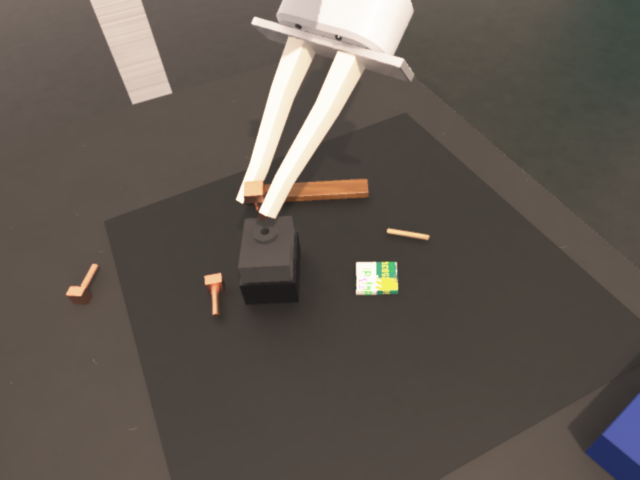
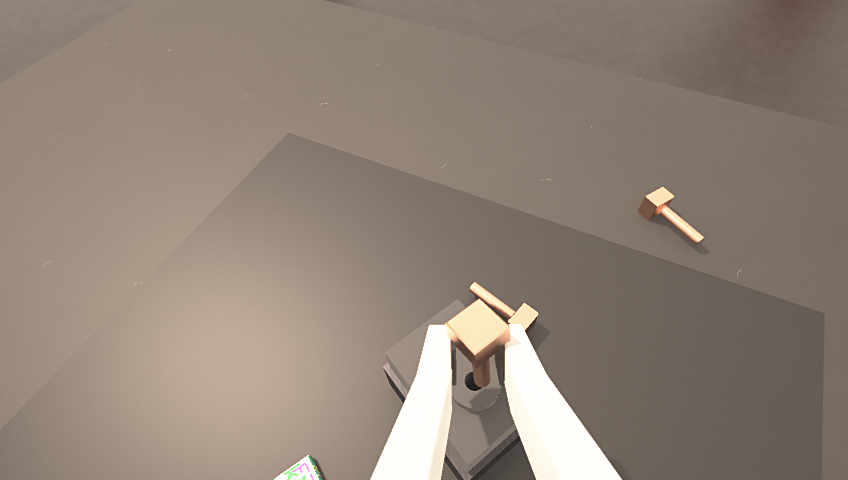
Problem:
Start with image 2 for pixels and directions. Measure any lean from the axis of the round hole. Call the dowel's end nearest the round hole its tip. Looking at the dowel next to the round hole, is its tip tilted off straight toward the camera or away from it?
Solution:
Its tip is tilted off toward the camera.

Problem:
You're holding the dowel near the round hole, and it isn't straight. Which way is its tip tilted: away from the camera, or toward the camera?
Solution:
toward

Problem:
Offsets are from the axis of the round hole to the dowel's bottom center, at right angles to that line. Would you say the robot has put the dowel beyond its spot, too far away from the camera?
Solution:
No

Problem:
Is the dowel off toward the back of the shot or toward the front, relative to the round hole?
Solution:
Toward the front

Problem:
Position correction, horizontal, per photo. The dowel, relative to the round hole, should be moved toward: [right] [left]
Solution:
Left

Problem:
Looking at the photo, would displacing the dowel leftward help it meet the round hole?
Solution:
Yes

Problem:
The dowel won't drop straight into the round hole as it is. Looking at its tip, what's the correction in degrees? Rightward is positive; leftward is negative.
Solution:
-6°
